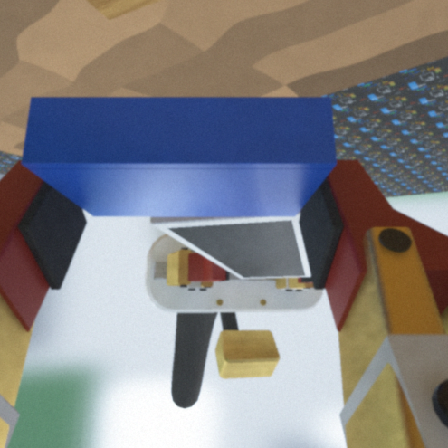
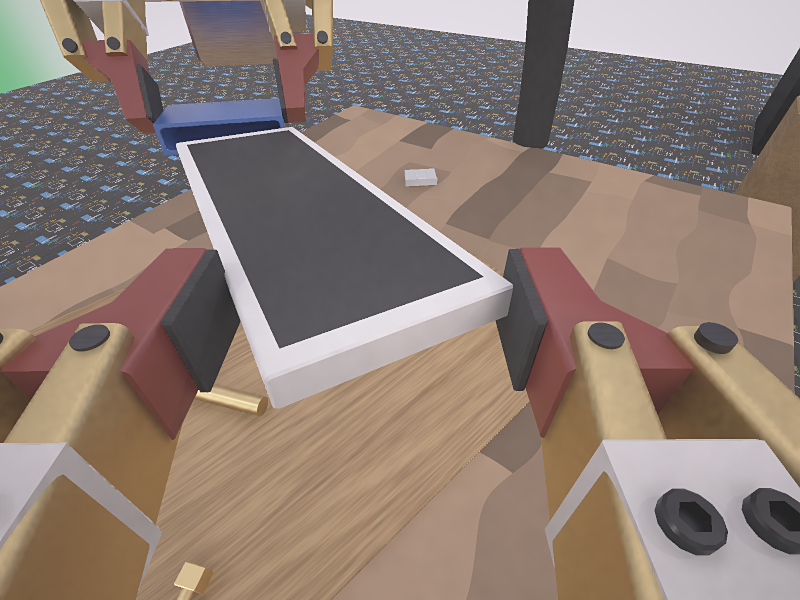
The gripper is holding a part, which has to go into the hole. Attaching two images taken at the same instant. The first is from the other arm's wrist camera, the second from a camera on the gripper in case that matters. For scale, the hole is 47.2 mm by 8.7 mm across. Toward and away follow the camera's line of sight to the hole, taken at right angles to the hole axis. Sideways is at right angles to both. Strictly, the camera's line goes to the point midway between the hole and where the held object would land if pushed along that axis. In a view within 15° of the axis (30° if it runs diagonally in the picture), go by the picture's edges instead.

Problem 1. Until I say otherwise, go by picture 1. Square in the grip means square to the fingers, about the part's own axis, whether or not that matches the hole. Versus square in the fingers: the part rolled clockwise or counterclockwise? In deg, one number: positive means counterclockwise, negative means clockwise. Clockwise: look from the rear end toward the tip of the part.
1

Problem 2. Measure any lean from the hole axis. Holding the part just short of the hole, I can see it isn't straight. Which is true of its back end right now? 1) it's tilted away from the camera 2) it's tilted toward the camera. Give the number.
2

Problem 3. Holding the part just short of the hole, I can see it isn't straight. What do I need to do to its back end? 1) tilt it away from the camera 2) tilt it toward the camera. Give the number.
1

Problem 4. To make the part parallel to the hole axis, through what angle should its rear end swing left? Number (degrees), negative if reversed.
14

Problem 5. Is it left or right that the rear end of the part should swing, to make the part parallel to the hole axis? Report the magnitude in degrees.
14° left
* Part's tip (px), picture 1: (222, 207)
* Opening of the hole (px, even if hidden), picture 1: (194, 193)
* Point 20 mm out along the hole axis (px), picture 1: (199, 214)
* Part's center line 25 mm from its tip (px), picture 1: (239, 229)
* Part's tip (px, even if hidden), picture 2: (239, 143)
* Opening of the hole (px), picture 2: (223, 135)
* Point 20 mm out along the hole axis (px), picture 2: (219, 150)
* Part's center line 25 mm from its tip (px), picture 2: (254, 160)
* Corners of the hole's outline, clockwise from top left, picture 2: (159, 128), (278, 120), (282, 141), (167, 150)
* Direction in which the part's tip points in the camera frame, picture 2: [-0.49, -0.53, 0.69]
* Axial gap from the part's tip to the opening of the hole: 13 mm
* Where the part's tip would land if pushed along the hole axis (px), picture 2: (241, 134)
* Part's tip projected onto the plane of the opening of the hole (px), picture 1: (222, 193)
